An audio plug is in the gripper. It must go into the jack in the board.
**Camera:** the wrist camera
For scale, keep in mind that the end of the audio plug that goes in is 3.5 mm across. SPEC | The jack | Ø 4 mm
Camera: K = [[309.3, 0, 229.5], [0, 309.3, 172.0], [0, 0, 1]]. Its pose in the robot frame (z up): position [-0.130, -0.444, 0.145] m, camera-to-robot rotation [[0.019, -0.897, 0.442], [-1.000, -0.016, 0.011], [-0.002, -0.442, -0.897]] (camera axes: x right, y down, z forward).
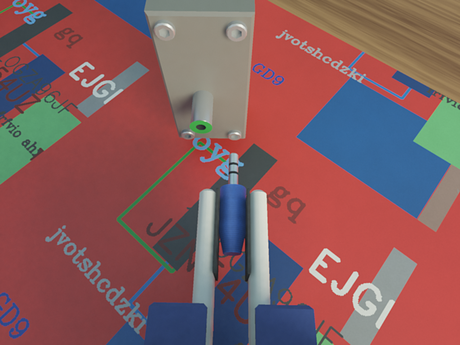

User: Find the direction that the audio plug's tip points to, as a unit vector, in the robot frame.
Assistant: [1.00, 0.00, 0.00]

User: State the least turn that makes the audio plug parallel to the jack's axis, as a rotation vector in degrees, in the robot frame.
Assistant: [0, 0, 0]

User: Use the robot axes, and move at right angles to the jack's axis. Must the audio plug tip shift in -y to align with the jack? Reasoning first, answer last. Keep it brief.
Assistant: Move right ≈ -12.9 mm, along [0.00, -1.00, -0.06]
Move away from the camera ≈ 2.1 mm, along [0.00, 0.06, -1.00]
y: -12.9 × -1.0 + 2.1 × 0.06 = 13.0 mm
Final answer: no

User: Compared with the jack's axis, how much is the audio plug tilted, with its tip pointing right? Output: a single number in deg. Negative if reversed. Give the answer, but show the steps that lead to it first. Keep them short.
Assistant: Tip at [233, 154]
30 mm back along its center line: [232, 233]
If it were straight, that would be at [232, 233]
The difference has a component of 0.0 px right
At about 3.03 px/mm, that's 0.0 / 3.03 = 0.0 mm
Its back end leans asin(0.0 / 30) = 0° that way
Final answer: 0

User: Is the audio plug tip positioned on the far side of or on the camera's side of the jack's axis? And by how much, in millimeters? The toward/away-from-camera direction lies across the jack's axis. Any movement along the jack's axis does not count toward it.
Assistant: 2.1 mm to the camera's side

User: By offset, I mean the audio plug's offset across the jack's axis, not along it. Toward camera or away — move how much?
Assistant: 2.1 mm away from the camera.

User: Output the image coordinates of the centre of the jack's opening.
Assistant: [200, 127]

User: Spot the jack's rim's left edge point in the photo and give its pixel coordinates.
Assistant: [195, 126]

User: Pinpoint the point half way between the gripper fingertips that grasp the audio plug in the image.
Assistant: [232, 198]

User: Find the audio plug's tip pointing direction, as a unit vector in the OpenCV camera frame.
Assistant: [0.02, -0.90, 0.44]

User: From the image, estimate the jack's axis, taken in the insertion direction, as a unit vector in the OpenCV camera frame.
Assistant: [0.02, -0.90, 0.44]
